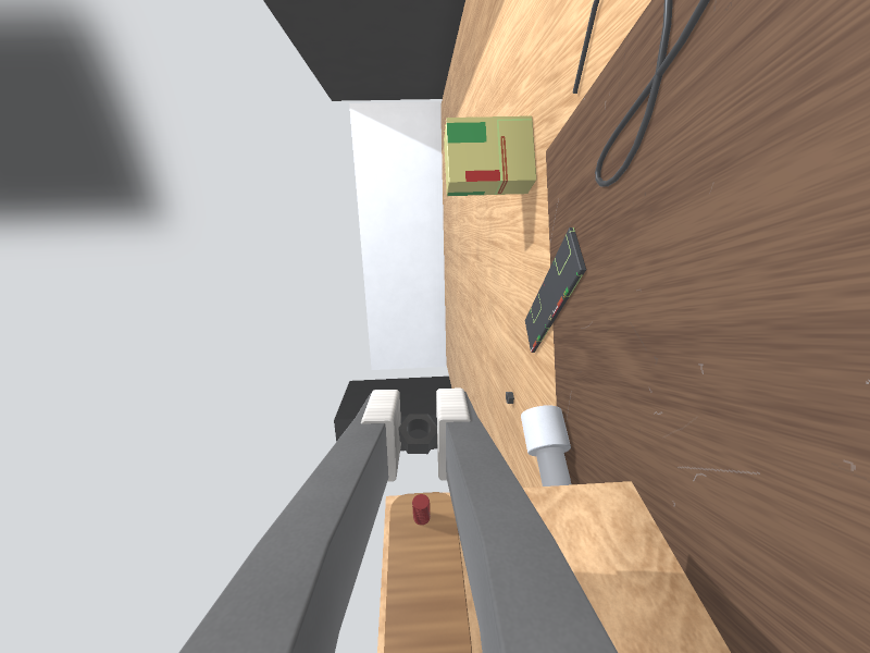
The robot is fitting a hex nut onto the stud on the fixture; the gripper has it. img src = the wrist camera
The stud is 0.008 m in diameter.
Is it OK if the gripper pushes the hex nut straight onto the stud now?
No. Swing the hex nut's tail end 3° to the left and 10° away from the viewer, pivoting on its leading end. Move the hex nut 0.33 cm away from the viewer. Then slide it straight on.
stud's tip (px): x=420, y=501
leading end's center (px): x=418, y=439
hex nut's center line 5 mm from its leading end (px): x=418, y=431
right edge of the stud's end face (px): x=429, y=500
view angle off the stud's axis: 34°
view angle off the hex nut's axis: 33°
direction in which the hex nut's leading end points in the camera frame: [-0.05, 0.75, 0.66]

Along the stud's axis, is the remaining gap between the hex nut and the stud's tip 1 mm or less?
no
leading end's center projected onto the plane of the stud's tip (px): x=421, y=508
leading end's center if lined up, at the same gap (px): x=417, y=432
